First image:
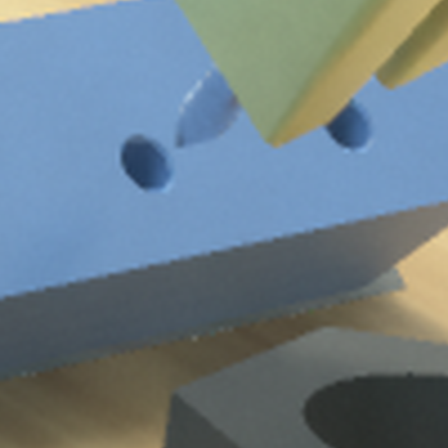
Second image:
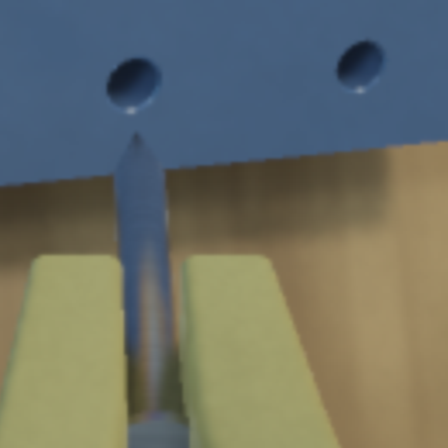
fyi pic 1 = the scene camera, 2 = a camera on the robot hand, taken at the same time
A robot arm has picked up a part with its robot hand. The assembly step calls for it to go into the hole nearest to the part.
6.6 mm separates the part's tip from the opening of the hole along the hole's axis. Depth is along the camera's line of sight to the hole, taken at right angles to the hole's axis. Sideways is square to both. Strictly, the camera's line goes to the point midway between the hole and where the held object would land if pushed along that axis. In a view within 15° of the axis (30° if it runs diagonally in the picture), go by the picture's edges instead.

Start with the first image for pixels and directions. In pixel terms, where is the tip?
x=180, y=144
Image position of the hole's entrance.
x=147, y=163
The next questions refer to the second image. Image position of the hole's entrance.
x=133, y=85
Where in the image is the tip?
x=137, y=135
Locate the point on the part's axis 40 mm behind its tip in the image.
x=154, y=436
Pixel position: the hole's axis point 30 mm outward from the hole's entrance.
x=284, y=263
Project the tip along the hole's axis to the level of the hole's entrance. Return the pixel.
x=108, y=100
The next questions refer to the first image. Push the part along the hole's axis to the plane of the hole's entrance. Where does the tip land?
x=134, y=181
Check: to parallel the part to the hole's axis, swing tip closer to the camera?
Yes
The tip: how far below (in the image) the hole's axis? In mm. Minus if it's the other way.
0.4
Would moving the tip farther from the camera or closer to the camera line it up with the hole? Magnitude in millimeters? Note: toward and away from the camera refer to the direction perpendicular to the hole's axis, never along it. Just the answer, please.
Farther, 2.7 mm
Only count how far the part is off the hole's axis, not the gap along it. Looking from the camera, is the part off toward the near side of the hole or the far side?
Near side
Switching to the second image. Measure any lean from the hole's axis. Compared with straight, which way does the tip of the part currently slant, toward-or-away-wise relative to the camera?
Away from the camera
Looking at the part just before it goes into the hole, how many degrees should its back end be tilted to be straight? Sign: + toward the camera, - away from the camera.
-13°
